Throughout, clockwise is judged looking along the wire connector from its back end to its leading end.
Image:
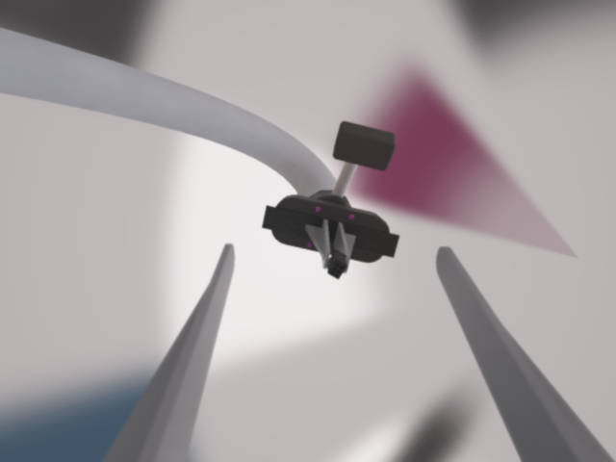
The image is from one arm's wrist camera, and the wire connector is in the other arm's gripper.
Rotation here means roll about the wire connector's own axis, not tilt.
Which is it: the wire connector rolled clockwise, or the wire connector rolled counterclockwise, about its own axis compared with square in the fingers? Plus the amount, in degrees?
counterclockwise, 17.6°
